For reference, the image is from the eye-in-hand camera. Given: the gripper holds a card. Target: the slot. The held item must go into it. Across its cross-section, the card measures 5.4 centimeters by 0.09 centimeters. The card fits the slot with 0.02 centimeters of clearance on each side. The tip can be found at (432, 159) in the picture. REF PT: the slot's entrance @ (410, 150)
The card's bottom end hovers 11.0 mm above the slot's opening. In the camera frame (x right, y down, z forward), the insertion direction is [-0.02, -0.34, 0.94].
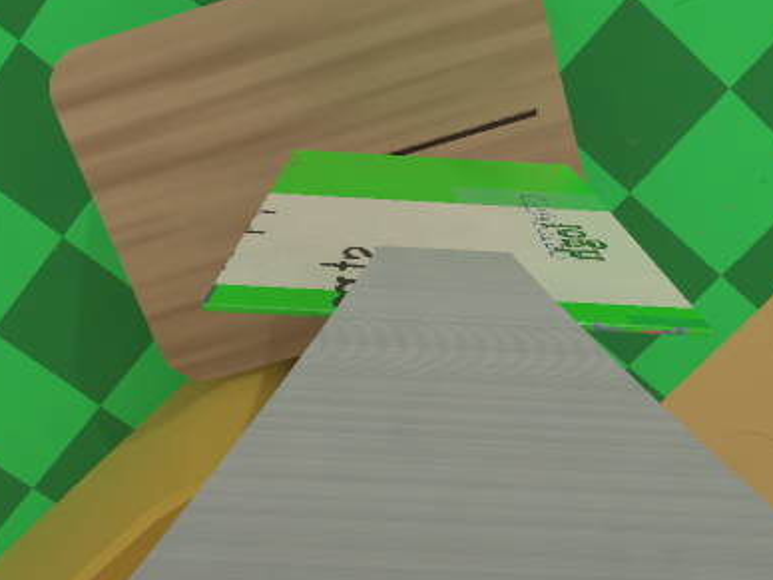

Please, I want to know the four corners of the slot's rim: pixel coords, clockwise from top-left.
(291, 183), (530, 111), (532, 117), (293, 189)
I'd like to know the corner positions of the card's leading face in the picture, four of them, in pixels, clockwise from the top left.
(302, 149), (561, 164), (561, 168), (302, 154)
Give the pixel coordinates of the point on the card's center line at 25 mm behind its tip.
(437, 188)
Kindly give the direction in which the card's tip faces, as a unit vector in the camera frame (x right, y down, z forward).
[-0.02, -0.34, 0.94]
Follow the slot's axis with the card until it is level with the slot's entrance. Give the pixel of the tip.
(431, 148)
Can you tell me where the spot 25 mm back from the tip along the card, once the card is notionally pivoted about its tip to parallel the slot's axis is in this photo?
(437, 188)
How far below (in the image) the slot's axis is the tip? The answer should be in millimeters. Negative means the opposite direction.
-0.4
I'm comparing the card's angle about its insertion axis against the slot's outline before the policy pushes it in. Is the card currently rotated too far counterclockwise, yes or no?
No.
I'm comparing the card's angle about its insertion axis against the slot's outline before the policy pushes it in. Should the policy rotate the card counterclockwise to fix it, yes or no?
Yes.
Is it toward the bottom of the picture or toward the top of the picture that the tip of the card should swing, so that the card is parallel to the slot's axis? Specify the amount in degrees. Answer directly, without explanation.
0 degrees
